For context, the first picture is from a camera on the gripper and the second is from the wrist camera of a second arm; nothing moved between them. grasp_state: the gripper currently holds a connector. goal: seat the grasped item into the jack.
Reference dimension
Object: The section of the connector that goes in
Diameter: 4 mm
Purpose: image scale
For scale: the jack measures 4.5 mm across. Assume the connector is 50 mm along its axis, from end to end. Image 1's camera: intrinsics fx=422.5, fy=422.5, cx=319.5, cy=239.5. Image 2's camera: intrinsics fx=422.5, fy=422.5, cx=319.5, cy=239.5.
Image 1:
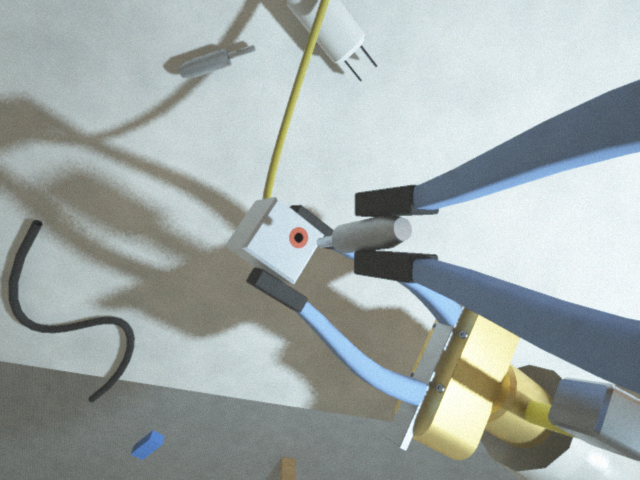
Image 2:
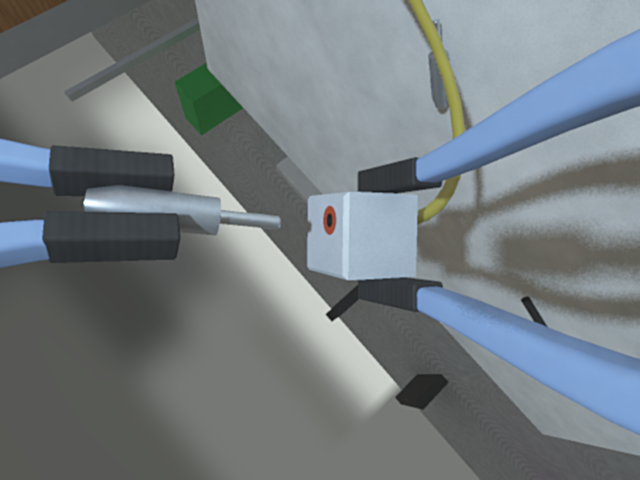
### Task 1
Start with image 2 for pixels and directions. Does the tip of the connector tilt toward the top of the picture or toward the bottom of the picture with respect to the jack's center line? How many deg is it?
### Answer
Down, 5.3°
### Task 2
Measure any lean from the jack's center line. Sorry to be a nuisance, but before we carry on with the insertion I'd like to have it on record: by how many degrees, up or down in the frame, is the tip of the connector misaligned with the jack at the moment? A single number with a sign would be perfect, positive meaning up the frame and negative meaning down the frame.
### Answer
-5.3°
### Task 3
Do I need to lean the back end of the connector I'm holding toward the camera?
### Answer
Yes.
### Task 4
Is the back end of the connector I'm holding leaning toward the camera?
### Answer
No.
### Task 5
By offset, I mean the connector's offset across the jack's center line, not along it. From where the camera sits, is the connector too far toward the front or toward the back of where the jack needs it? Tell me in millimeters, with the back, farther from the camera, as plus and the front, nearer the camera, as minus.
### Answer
-1.8 mm
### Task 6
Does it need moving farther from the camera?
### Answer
Yes.
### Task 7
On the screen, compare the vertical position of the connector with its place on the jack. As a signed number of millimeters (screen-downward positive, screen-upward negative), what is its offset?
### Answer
+1.0 mm
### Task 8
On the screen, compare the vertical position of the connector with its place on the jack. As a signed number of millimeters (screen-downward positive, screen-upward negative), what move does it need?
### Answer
-1.0 mm
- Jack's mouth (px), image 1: (298, 237)
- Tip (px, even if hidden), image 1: (320, 242)
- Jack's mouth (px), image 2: (329, 220)
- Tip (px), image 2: (279, 223)
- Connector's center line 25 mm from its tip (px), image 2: (191, 213)
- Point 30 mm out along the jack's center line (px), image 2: (235, 219)
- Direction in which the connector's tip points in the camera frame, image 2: [0.92, 0.09, 0.38]
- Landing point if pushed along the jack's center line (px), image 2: (332, 223)
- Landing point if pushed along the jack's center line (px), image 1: (300, 241)
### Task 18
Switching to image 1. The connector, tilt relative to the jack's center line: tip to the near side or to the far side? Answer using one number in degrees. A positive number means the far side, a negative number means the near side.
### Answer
-0.3
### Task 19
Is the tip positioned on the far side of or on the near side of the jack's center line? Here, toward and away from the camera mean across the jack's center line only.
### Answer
Far side
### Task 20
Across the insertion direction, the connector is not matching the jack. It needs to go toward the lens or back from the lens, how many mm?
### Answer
Toward the lens, 1.0 mm.
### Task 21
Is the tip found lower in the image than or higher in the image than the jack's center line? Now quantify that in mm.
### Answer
Lower, 1.8 mm
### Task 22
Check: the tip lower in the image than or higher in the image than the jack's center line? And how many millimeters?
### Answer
Lower, 1.8 mm
